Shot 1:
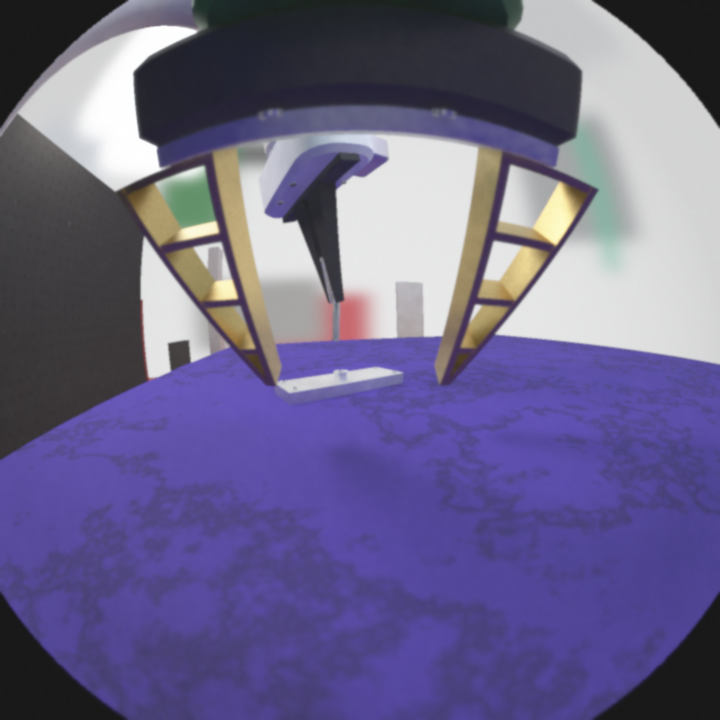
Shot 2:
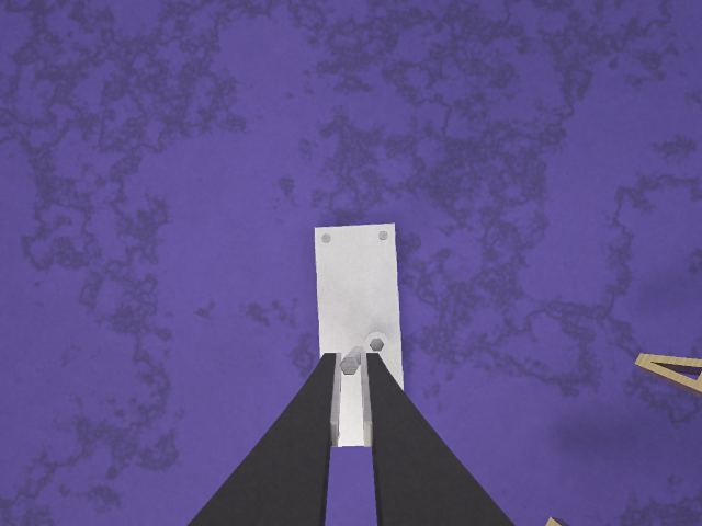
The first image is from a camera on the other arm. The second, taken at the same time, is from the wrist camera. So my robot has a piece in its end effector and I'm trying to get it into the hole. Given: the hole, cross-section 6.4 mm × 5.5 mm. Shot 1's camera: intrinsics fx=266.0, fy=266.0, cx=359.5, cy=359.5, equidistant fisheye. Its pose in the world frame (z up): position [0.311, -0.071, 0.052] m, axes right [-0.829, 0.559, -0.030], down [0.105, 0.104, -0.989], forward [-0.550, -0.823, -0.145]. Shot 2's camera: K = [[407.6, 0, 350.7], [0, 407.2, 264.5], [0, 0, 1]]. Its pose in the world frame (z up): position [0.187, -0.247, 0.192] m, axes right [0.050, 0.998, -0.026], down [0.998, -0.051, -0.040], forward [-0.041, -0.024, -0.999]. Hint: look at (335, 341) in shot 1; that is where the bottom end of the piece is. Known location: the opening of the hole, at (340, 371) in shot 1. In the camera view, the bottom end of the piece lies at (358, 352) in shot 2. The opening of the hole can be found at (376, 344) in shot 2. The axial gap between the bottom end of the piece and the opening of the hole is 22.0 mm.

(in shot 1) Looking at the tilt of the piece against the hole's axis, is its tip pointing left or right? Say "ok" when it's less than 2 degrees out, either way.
Left

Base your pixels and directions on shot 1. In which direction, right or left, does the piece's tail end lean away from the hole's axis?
Right

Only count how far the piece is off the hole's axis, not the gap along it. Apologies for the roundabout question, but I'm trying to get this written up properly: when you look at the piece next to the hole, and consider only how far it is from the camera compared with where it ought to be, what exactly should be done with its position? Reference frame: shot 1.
Move it closer to the camera

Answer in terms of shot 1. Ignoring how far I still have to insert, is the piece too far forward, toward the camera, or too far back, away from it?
It's too far back.

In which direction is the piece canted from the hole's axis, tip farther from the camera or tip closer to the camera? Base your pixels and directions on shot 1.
Closer
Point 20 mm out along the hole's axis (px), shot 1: (339, 344)
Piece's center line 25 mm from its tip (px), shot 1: (336, 308)
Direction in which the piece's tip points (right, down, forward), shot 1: [-0.01, 1.00, 0.05]
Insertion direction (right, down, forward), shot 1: [0.03, 0.99, 0.15]
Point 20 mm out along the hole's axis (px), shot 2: (378, 353)
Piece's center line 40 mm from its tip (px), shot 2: (349, 365)
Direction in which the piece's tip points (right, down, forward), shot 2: [0.08, 0.12, 0.99]
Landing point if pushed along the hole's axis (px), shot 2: (359, 343)
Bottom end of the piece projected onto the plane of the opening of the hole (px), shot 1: (336, 369)
